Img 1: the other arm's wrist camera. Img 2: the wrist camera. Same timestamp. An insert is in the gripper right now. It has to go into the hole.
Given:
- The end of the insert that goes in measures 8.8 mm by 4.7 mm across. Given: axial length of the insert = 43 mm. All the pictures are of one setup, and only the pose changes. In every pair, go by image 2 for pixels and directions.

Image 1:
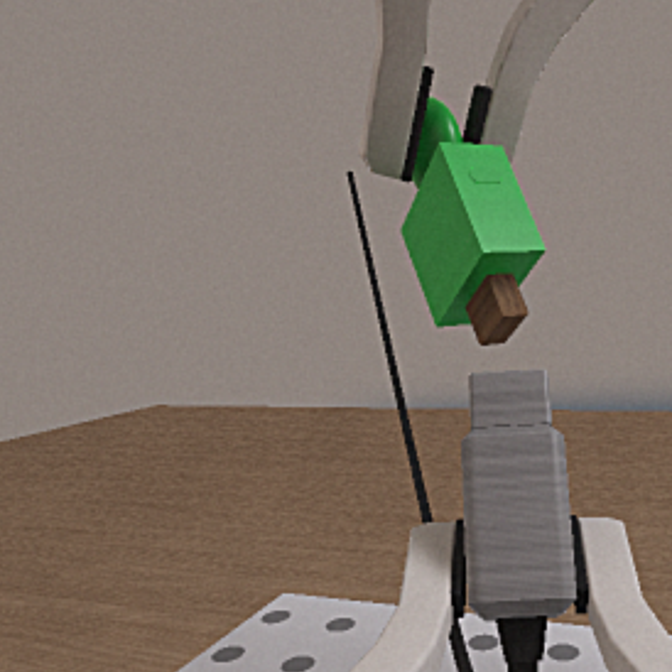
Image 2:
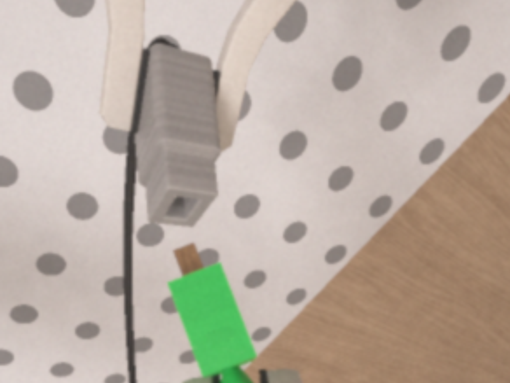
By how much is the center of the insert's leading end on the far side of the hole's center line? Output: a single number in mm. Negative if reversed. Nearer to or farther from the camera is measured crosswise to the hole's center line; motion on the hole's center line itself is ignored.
0
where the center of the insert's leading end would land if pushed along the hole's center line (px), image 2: (181, 209)
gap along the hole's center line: 10 mm

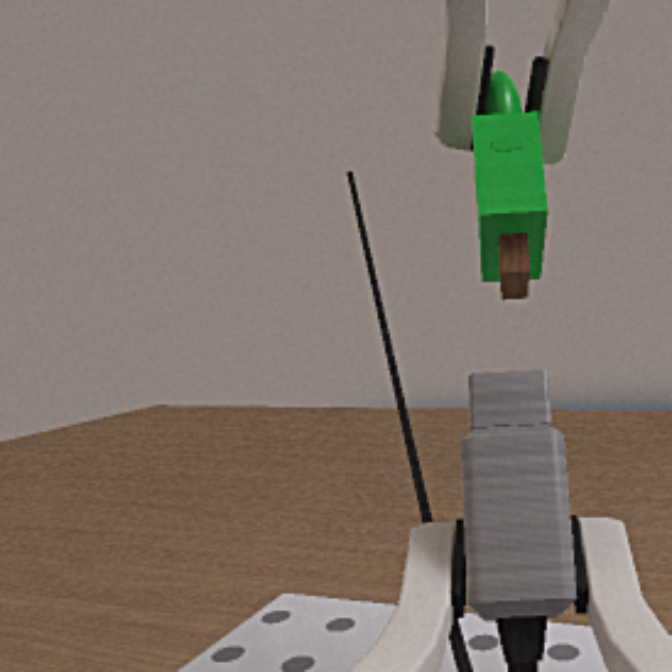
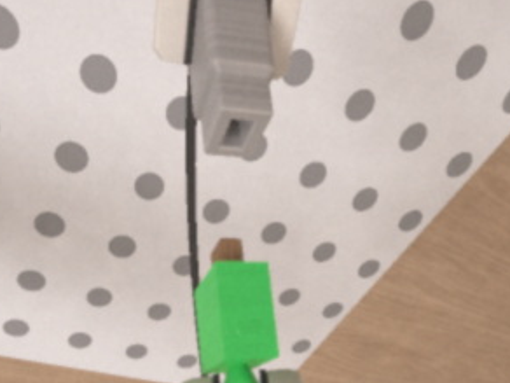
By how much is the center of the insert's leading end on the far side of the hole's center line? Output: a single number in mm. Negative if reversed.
6
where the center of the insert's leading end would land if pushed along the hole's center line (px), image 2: (216, 156)
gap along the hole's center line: 22 mm

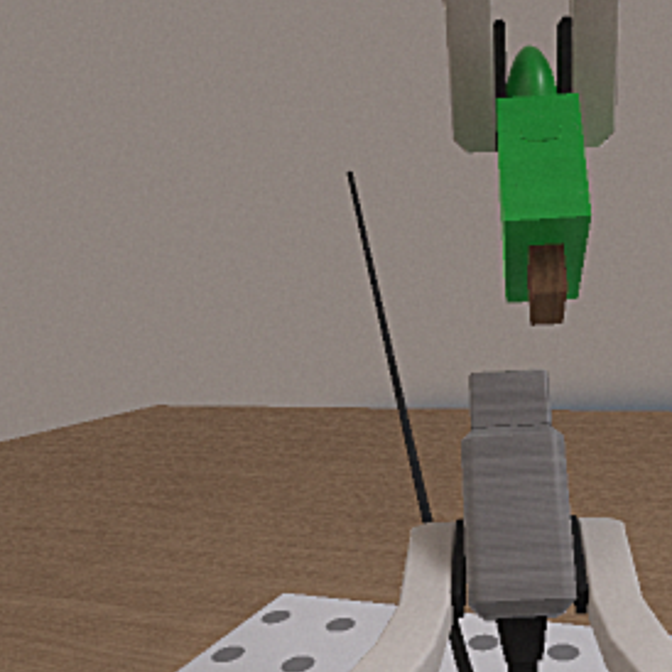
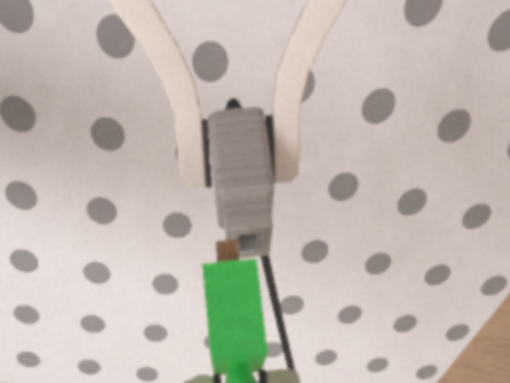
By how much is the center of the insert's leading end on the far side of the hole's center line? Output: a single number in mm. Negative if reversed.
-12
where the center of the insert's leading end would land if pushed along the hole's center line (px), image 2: (223, 221)
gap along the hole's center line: 7 mm

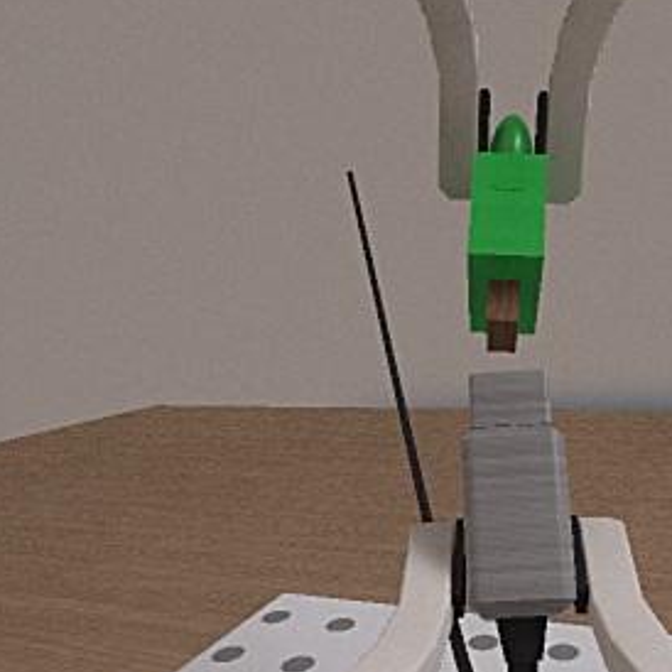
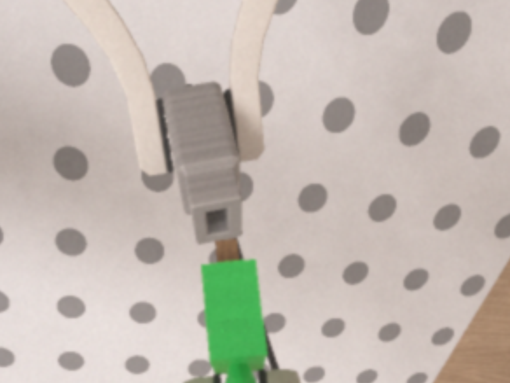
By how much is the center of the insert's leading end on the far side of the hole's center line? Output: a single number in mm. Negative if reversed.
-2
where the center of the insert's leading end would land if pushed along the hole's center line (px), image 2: (219, 217)
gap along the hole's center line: 8 mm

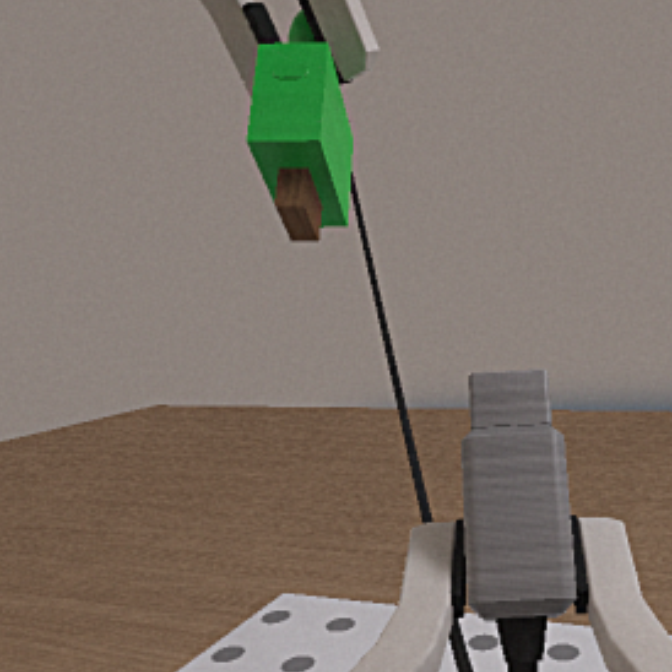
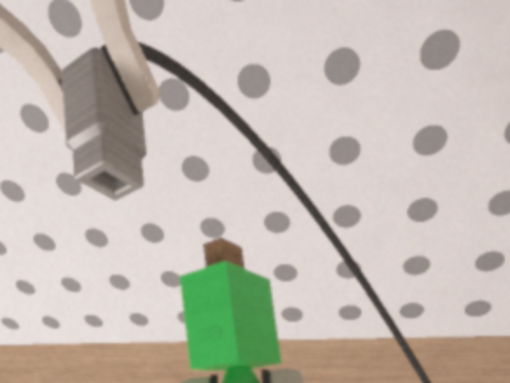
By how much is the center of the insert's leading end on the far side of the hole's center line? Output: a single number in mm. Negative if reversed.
-20
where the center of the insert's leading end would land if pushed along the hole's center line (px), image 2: (207, 126)
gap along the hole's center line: 29 mm

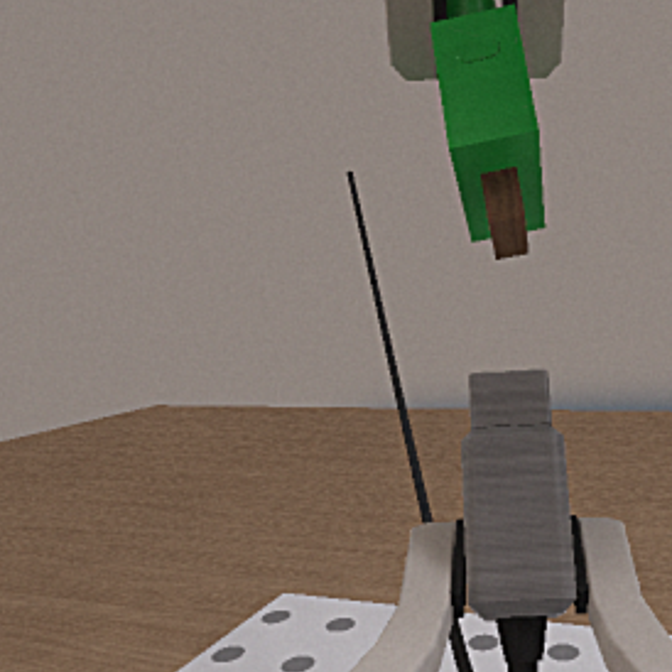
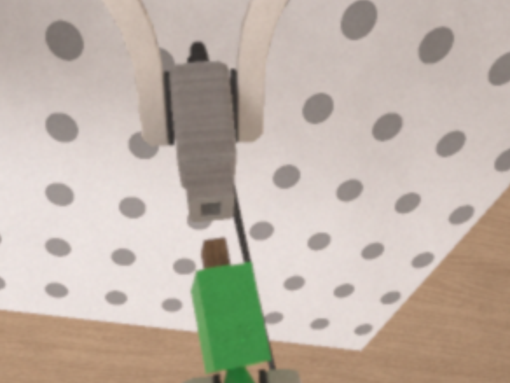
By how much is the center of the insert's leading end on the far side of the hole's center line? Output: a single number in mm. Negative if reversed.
-18
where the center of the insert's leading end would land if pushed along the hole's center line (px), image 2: (206, 180)
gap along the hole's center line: 14 mm
